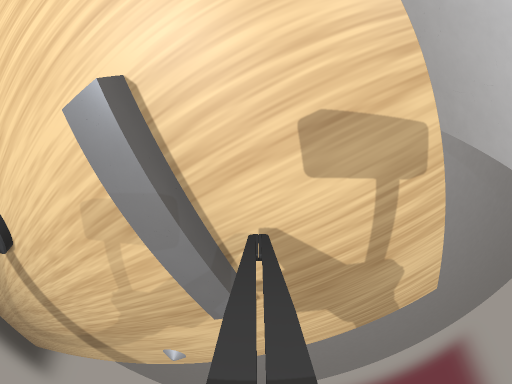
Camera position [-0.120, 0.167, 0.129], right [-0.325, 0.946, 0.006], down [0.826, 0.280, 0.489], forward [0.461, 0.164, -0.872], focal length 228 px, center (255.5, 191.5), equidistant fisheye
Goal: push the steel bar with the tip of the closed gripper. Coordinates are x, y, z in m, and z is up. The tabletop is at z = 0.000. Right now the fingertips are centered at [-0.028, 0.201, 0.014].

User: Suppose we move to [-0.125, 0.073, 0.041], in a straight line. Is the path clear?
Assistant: Yes

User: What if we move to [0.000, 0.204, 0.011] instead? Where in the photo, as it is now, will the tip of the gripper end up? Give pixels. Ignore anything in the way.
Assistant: [249, 262]
